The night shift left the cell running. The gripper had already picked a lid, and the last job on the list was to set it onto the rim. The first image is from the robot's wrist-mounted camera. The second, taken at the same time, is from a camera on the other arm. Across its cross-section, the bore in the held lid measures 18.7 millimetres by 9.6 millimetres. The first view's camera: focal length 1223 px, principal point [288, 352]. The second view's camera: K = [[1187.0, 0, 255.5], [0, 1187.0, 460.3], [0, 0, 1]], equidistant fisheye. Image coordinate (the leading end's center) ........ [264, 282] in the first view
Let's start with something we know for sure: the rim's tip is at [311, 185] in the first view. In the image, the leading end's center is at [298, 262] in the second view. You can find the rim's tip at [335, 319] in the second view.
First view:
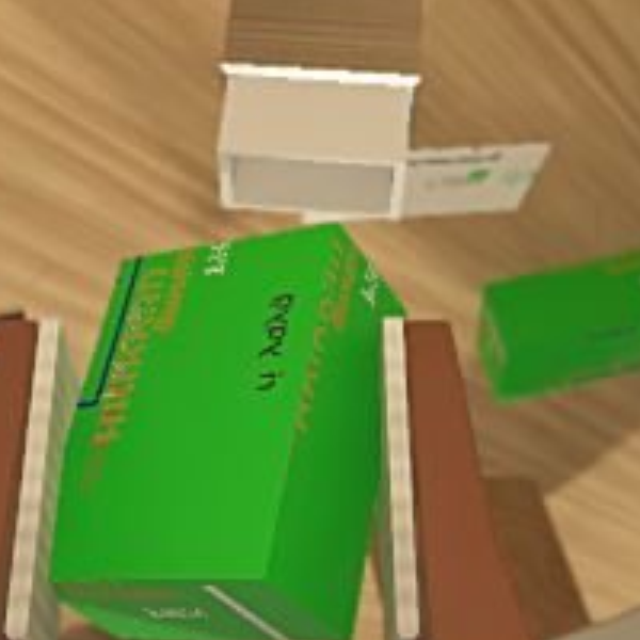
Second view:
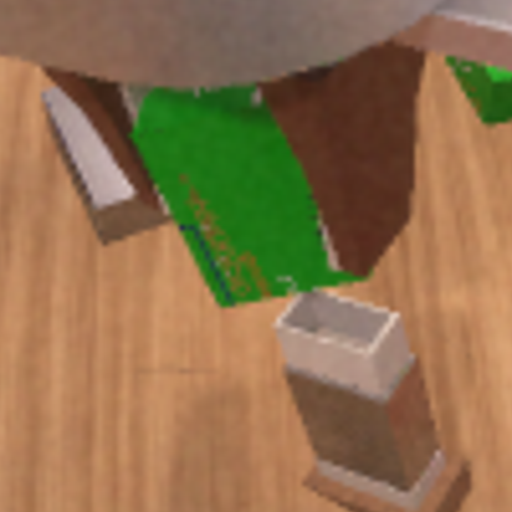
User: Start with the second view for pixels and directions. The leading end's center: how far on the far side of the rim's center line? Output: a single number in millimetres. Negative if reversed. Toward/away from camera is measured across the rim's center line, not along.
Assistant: 2.3

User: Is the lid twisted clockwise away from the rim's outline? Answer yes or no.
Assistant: No

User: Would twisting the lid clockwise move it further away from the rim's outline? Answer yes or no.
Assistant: No

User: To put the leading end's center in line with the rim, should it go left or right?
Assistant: Right

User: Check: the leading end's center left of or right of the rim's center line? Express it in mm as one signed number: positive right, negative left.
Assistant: -2.7

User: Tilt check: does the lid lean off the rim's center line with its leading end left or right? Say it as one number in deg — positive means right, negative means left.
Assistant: 4

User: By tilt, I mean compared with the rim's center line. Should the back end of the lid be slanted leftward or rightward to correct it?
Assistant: It should be slanted rightward.

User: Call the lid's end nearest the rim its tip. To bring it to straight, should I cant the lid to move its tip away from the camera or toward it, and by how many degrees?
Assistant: Tip away from the camera, 4°

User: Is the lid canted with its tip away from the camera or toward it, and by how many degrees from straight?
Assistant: Tip toward the camera, 4°

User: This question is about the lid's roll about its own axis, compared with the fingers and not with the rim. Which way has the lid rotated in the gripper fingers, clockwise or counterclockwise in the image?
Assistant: Counterclockwise

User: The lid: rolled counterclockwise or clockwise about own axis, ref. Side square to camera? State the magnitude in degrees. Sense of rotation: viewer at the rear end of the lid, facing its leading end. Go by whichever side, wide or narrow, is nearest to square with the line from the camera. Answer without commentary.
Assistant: 19° clockwise
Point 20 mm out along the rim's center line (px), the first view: [294, 361]
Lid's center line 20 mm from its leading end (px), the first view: [219, 472]
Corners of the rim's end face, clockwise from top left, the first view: [217, 150], [406, 163], [399, 219], [222, 206]
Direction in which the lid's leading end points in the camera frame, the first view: [0.19, -0.85, 0.49]
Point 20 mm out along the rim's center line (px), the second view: [305, 225]
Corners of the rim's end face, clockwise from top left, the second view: [303, 285], [400, 314], [370, 355], [273, 324]
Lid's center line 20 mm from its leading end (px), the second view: [253, 159]
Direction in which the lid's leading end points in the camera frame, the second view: [0.34, 0.62, 0.71]
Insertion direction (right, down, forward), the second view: [0.26, 0.59, 0.76]
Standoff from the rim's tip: 11.6 mm
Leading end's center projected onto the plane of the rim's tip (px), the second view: [316, 315]
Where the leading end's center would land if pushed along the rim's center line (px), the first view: [275, 185]
